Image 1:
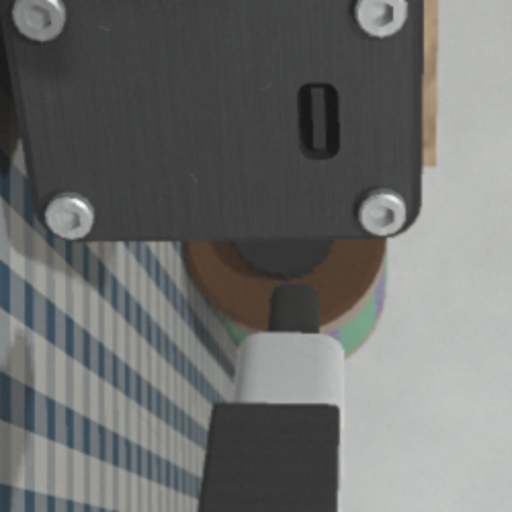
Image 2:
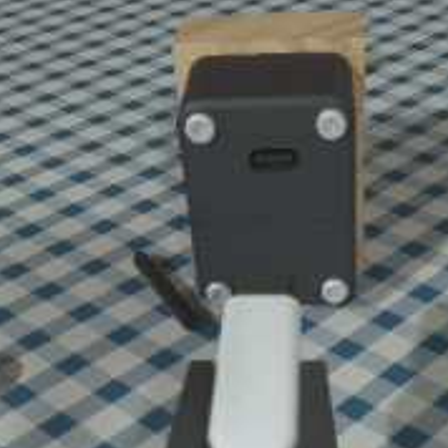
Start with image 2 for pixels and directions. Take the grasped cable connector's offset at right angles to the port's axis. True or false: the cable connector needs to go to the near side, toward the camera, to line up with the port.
True
